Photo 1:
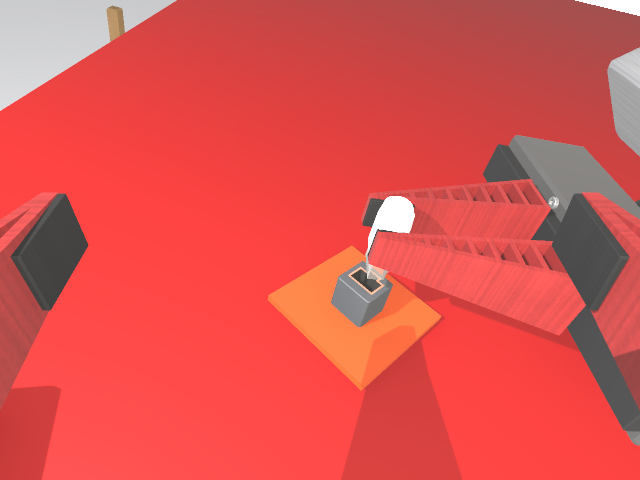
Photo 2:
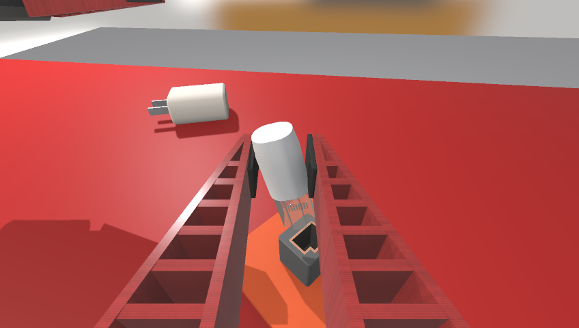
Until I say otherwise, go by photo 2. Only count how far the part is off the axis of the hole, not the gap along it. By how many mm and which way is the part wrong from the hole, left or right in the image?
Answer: 3.8 mm left

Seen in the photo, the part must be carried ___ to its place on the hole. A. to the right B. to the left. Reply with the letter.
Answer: A

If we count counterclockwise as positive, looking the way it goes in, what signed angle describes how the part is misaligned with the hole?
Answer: -43°

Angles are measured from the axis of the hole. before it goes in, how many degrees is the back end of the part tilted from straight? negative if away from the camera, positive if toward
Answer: -2°

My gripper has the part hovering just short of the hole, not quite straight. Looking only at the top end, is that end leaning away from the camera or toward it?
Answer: Away from the camera.

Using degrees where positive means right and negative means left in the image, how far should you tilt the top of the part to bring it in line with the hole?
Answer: 14°
